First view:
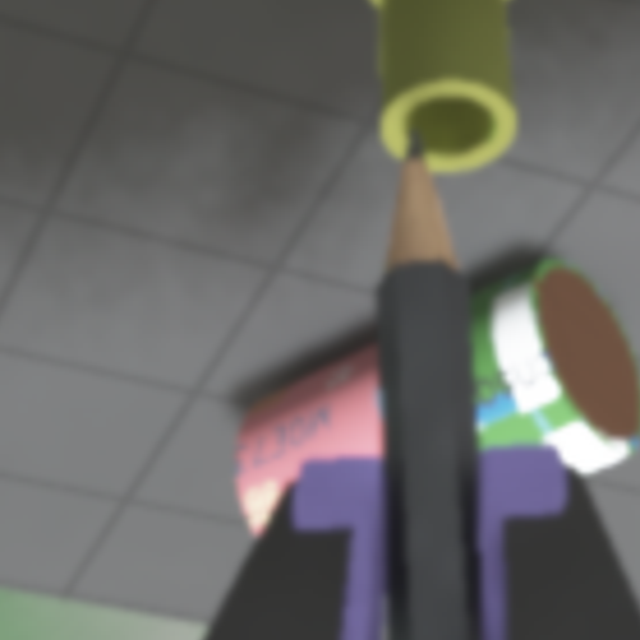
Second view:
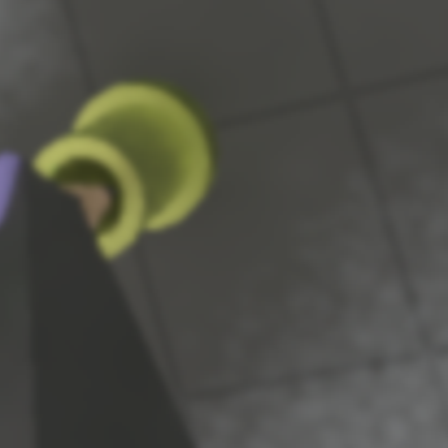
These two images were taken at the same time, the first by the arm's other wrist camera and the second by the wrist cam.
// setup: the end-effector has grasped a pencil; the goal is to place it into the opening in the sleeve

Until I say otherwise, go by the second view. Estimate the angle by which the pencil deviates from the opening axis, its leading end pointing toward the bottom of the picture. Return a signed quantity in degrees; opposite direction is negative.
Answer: 2

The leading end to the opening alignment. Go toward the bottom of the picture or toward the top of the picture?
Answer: down

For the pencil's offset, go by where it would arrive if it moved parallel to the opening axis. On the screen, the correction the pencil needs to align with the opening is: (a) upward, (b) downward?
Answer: (b) downward
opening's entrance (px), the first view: (448, 127)
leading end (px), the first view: (413, 131)
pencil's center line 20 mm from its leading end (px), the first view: (423, 310)
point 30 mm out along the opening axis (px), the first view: (462, 394)
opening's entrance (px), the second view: (84, 198)
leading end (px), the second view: (110, 191)
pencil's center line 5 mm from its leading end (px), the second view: (94, 200)
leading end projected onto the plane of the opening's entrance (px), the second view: (114, 188)
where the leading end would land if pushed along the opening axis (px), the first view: (412, 120)

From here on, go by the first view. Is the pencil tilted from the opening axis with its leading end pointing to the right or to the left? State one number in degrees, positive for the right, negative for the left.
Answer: -1

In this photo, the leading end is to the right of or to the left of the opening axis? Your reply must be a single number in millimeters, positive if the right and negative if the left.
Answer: -3.5
